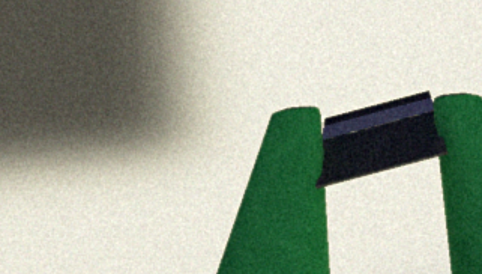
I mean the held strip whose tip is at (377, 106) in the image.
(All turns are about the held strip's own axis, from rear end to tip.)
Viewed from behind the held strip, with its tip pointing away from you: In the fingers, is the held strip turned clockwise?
no
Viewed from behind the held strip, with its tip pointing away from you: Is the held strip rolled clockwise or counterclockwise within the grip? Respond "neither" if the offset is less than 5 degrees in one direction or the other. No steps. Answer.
counterclockwise
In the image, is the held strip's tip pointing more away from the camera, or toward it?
away
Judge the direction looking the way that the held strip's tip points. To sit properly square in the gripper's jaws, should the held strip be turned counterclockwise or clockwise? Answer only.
clockwise
